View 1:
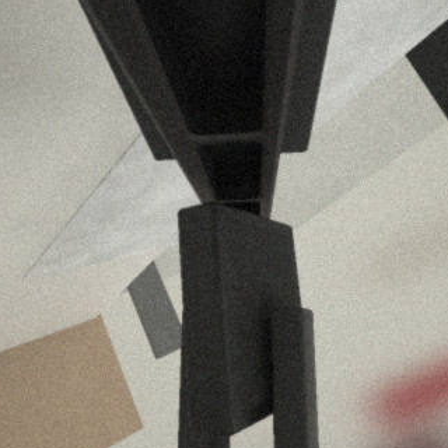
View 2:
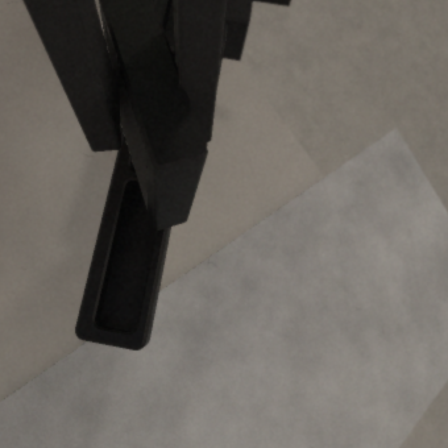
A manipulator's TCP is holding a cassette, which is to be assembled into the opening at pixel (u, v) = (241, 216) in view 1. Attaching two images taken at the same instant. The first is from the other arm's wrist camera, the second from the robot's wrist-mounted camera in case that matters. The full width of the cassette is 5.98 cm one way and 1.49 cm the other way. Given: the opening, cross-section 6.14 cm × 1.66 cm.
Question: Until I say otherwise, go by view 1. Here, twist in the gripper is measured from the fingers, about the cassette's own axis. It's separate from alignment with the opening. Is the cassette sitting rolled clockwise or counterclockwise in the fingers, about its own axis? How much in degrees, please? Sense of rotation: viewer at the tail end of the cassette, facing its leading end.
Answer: Counterclockwise, 12.7°
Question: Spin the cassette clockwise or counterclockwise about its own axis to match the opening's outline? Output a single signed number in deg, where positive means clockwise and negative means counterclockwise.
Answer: 27.8
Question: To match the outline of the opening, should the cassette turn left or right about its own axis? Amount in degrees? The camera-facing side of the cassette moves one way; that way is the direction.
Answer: Right, 27.8°
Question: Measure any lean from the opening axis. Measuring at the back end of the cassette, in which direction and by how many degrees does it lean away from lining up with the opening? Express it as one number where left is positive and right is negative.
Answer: -2.2°
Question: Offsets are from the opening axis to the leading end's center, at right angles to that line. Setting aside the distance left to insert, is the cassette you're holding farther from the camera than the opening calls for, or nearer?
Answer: Nearer
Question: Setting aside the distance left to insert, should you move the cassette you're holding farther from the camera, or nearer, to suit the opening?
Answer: Farther
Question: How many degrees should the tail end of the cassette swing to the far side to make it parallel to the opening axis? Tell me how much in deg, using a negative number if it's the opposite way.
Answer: 2.2
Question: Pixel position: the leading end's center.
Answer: (242, 218)
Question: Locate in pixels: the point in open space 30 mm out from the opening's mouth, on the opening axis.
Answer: (245, 284)
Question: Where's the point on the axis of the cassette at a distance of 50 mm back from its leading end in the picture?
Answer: (255, 363)
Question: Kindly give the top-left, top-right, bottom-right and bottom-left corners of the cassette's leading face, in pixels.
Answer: (178, 209), (212, 200), (290, 225), (262, 230)
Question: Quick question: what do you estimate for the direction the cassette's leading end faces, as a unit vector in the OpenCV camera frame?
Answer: [-0.09, -0.97, 0.24]
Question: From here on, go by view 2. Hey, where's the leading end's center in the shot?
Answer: (150, 160)
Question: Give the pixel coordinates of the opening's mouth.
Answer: (130, 251)
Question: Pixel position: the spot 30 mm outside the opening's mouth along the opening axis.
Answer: (122, 237)
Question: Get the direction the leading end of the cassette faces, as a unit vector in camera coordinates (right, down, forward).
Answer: [-0.05, 0.32, 0.95]
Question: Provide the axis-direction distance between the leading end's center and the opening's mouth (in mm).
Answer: 7.6 mm
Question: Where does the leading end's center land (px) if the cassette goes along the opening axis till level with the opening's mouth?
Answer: (150, 166)
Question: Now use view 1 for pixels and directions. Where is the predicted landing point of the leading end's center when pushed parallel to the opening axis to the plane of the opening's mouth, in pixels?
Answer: (240, 197)
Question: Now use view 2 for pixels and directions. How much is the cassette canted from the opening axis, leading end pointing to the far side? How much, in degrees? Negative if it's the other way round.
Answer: -0.9
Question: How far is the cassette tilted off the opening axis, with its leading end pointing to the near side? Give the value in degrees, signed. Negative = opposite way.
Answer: 0.9
